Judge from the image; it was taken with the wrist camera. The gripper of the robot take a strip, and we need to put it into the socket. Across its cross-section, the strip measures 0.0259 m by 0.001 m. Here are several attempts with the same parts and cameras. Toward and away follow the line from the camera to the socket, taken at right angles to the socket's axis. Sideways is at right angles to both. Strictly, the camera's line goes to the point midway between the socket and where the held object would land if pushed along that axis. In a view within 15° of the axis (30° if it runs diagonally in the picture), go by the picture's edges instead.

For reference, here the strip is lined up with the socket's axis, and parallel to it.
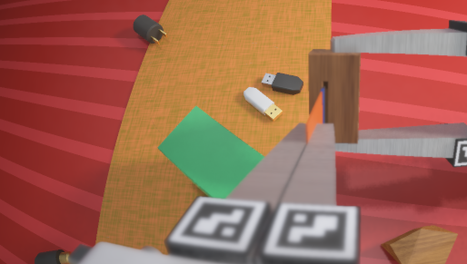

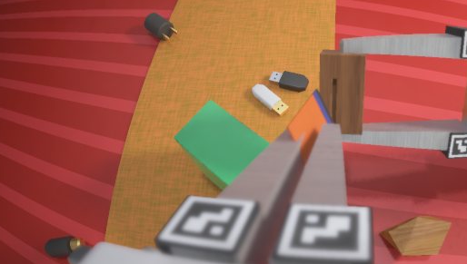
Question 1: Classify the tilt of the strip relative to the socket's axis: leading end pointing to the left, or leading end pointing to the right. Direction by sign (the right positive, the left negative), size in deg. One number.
3
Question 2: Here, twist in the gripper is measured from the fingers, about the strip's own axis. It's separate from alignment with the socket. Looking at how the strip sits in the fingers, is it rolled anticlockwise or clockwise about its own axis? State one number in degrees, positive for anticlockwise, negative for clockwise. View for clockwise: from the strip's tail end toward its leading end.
26
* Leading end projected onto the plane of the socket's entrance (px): [332, 98]
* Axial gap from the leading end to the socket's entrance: 26.2 mm

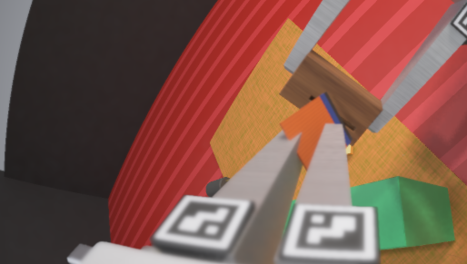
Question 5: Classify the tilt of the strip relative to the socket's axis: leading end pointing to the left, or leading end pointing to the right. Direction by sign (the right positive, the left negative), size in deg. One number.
12
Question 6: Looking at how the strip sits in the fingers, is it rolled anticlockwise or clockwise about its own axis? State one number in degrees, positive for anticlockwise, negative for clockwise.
30
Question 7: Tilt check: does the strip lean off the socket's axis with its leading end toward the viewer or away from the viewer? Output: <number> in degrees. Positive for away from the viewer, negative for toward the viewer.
0
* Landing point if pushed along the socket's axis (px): [339, 112]
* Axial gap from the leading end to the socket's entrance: 5.4 mm

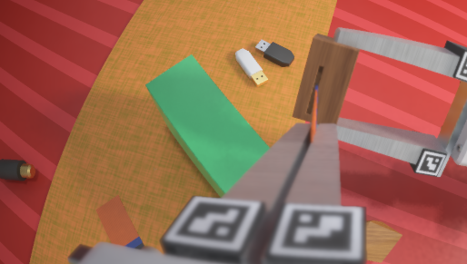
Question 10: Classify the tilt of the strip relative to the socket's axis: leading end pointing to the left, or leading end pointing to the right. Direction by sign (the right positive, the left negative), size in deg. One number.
-6
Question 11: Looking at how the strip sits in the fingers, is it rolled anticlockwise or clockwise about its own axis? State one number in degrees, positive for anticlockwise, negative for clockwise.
-3
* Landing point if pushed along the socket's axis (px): [321, 96]
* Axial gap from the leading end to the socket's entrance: 20.1 mm

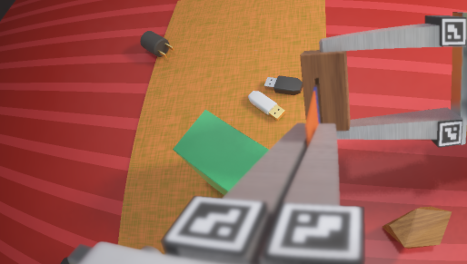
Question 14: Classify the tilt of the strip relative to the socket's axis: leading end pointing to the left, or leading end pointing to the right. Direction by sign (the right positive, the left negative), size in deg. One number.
-4
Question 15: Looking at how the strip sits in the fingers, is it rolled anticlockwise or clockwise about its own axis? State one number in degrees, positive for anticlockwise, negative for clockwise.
5
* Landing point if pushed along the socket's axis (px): [325, 94]
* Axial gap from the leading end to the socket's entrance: 30.1 mm

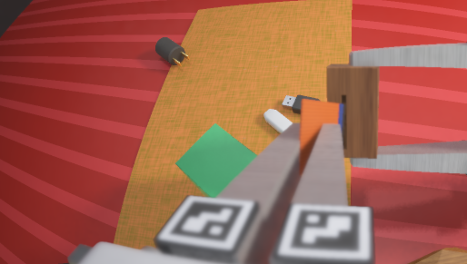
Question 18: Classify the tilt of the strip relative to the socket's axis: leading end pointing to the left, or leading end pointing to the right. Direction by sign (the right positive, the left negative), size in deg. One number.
14
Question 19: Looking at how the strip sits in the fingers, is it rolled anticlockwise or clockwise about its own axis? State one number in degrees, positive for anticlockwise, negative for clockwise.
-2
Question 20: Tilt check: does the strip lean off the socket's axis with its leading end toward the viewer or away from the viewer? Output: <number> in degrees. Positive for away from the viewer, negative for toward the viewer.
9
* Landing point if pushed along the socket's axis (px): [343, 129]
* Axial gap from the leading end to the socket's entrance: 4.2 mm

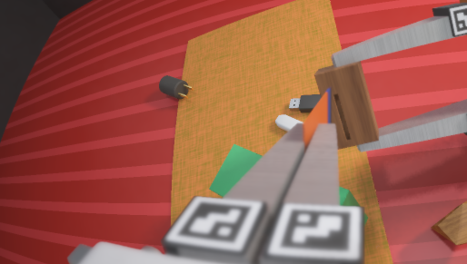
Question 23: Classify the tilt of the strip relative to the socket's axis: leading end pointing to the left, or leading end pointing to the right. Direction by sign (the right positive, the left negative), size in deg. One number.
3
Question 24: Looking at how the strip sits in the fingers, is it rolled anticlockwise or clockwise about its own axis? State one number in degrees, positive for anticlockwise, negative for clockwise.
0
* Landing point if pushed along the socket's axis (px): [336, 98]
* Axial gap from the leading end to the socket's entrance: 24.9 mm
